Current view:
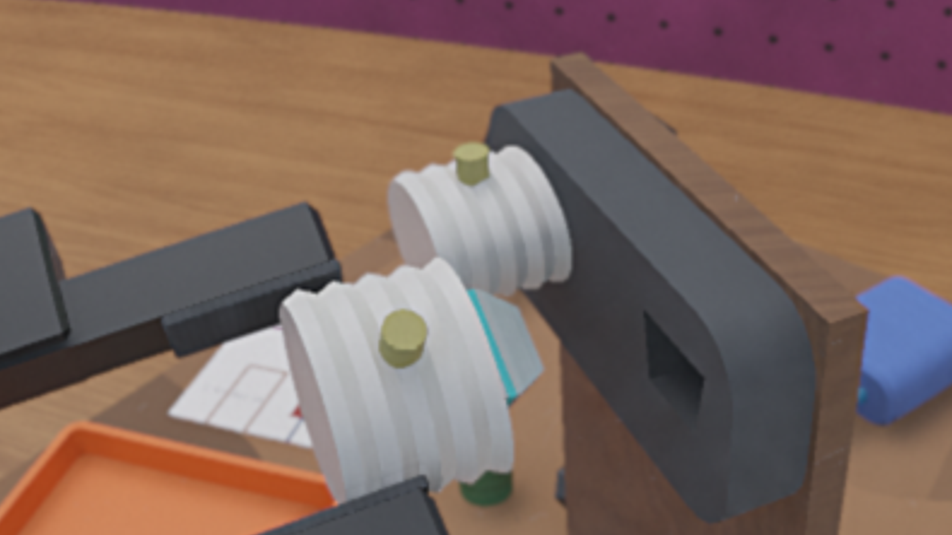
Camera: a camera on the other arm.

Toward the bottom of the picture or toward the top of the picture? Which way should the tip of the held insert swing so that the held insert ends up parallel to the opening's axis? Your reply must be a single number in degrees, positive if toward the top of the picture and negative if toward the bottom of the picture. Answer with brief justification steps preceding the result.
Tip at [526, 348]
20 mm back along its center line: [382, 386]
If it were straight, that would be at [382, 391]
The difference has a component of 4.8 px toward the top of the picture
At about 7.91 px/mm, that's 4.8 / 7.91 = 0.6 mm
Its back end leans asin(0.6 / 20) = 2° that way, so its tip points toward the bottom of the picture
So: 2

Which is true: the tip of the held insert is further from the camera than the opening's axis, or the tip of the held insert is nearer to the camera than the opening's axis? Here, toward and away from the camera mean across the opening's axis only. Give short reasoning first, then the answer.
Tip at [526, 348], opening at [672, 374]
Gap along the axis ≈ 21.8 mm
Pushed straight in, it lands at [672, 304]
Its miss has a component of 21.5 px nearer to the camera
Scale that way ≈ 2.8 px/mm
Offset = 21.5 / 2.8 = 7.7 mm
So: Nearer

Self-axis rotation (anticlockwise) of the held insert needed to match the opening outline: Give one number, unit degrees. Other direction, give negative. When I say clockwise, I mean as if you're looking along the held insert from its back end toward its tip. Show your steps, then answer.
Across its tip, its midline runs from [514, 319] to [539, 379]
Matched to the opening, that would run from [512, 329] to [541, 368]
So it's rolled about 27° clockwise
So: 27

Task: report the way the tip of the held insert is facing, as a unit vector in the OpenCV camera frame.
[0.87, -0.22, 0.43]

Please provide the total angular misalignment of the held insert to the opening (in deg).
2
